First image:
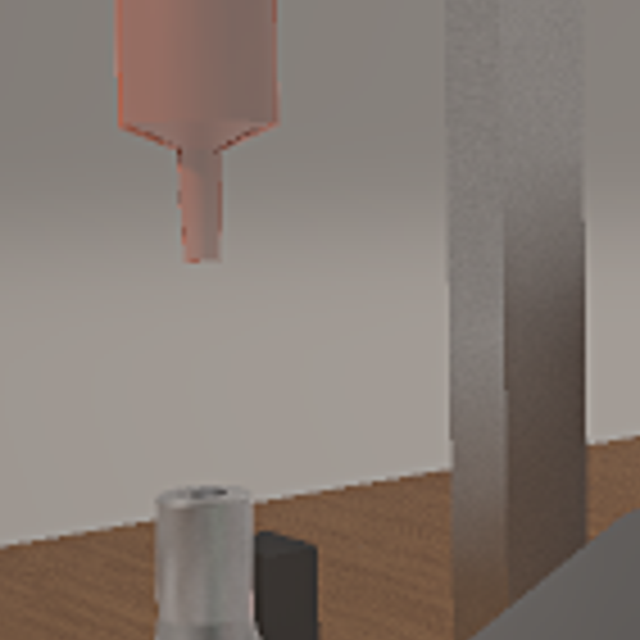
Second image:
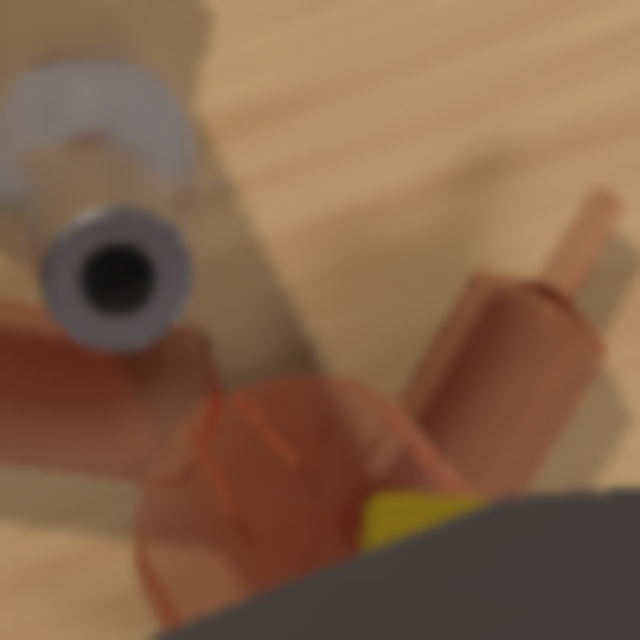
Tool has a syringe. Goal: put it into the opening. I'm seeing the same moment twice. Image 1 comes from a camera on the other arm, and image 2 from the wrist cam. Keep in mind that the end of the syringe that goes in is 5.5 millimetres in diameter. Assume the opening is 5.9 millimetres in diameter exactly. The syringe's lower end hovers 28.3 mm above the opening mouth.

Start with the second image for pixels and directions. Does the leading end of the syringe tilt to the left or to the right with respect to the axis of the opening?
left
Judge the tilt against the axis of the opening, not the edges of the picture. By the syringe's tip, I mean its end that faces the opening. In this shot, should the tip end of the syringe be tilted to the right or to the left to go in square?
It should be tilted to the right.
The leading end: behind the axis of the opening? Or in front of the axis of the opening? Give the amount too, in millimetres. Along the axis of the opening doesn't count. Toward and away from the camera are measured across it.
behind, 1.3 mm
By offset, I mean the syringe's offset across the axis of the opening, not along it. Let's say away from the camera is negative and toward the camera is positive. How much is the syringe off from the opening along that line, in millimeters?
-1.3 mm
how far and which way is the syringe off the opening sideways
3.5 mm right
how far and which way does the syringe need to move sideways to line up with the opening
3.5 mm left
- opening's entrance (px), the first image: (203, 493)
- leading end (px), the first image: (202, 261)
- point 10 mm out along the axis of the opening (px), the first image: (201, 413)
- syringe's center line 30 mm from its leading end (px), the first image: (197, 21)
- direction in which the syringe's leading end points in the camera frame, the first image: [0.03, 1.00, -0.04]
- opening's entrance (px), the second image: (118, 280)
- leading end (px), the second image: (222, 424)
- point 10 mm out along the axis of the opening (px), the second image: (133, 327)
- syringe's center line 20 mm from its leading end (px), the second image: (303, 545)
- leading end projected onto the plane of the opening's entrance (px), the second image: (168, 280)
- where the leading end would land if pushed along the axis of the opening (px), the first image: (207, 487)
